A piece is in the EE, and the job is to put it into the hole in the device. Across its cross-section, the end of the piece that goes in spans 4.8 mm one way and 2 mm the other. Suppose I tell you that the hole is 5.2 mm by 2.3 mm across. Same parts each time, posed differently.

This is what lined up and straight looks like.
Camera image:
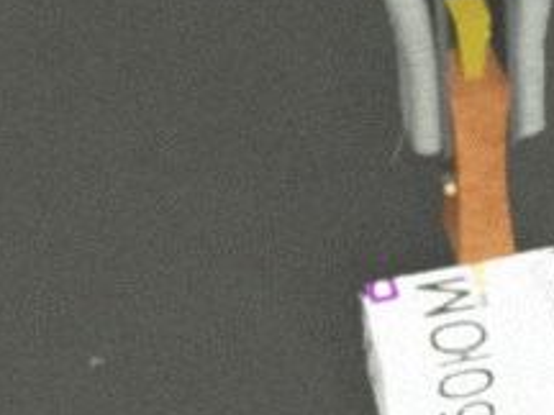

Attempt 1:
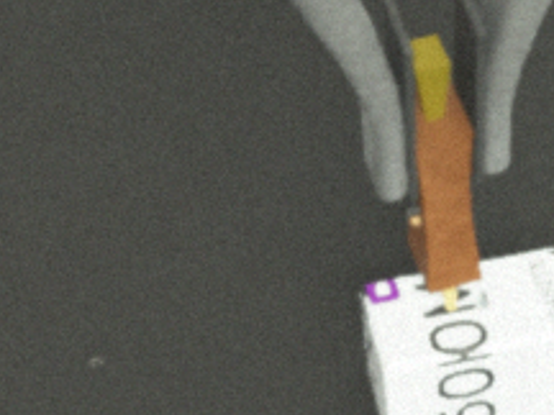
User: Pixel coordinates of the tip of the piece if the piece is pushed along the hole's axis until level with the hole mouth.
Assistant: (449, 310)

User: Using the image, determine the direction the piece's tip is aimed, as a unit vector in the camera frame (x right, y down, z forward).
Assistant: [0.12, 0.77, 0.63]

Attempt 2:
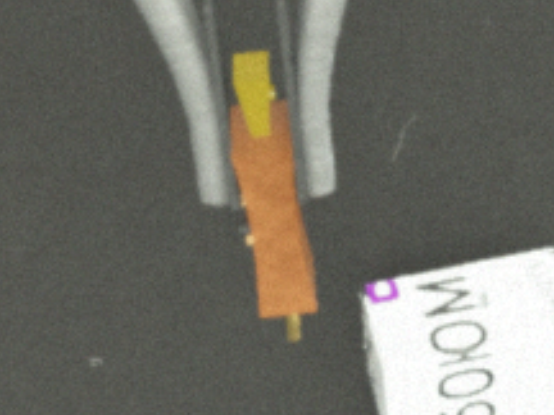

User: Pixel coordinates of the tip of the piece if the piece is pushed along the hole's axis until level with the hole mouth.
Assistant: (294, 334)

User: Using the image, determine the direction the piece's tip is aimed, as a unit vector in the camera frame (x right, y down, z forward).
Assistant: [0.11, 0.82, 0.56]

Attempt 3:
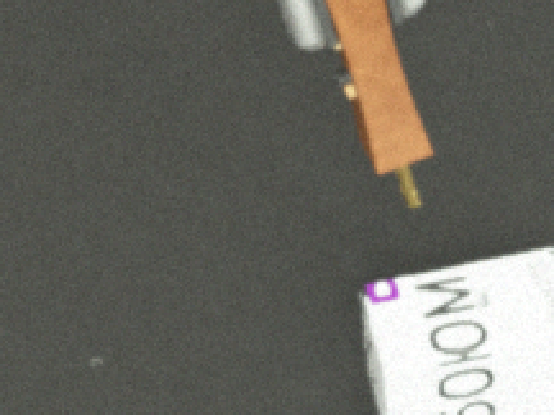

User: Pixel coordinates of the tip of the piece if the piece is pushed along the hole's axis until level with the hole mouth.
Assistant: (419, 306)

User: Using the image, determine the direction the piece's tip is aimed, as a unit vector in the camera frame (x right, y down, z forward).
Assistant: [0.27, 0.88, 0.40]

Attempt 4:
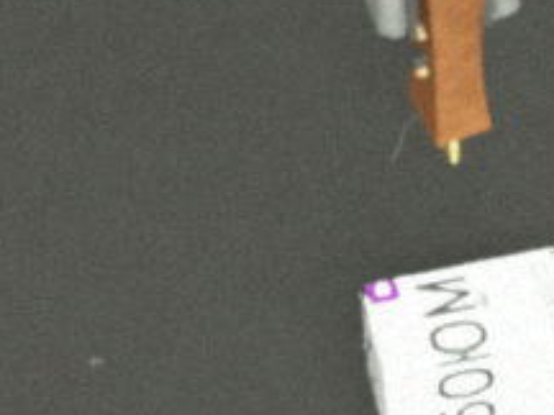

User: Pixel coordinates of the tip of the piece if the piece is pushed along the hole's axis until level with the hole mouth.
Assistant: (458, 276)

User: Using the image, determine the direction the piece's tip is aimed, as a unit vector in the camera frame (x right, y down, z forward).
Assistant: [0.10, 0.72, 0.69]

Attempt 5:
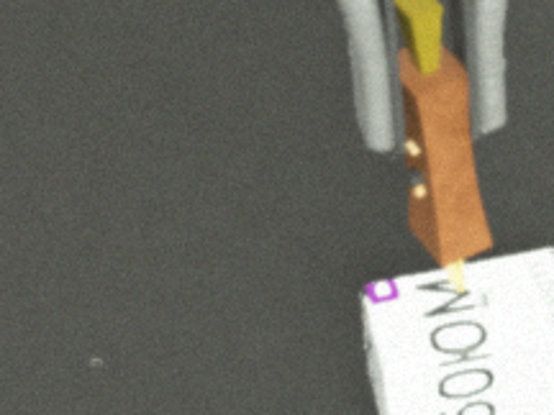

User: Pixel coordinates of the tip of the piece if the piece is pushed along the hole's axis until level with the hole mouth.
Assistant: (458, 308)

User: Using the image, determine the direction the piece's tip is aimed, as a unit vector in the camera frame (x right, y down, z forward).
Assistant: [0.16, 0.84, 0.52]

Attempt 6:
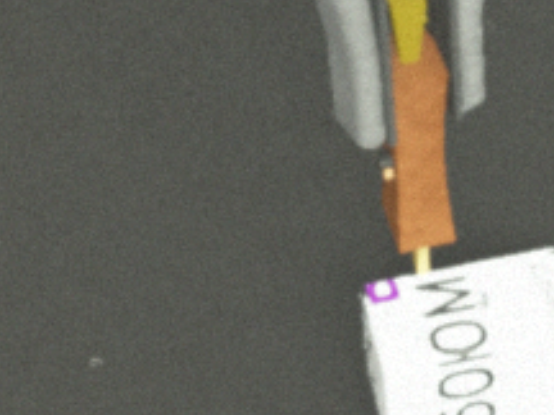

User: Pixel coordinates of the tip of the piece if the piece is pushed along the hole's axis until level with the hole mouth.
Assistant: (424, 310)

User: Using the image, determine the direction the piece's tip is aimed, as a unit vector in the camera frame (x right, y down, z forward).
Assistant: [0.09, 0.82, 0.57]
